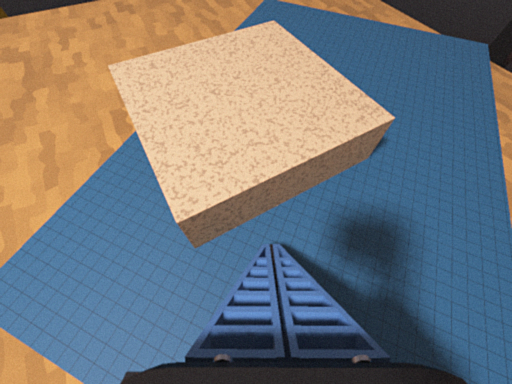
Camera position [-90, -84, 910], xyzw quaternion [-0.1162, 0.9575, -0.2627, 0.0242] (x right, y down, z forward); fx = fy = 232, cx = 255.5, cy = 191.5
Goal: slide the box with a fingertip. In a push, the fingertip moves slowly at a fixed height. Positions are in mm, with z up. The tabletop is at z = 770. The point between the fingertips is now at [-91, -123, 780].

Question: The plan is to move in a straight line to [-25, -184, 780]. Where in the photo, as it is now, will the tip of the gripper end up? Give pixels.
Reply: [199, 149]

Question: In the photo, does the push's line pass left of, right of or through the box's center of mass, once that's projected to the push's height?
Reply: Left of it

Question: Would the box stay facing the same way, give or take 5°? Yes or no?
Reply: No

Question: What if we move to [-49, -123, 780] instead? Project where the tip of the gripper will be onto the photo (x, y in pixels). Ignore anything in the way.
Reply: [200, 235]

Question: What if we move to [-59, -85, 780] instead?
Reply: [193, 309]

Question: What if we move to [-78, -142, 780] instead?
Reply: [256, 216]

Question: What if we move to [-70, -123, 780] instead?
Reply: [234, 243]

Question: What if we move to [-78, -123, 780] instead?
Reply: [249, 247]

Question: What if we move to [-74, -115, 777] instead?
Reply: [238, 260]
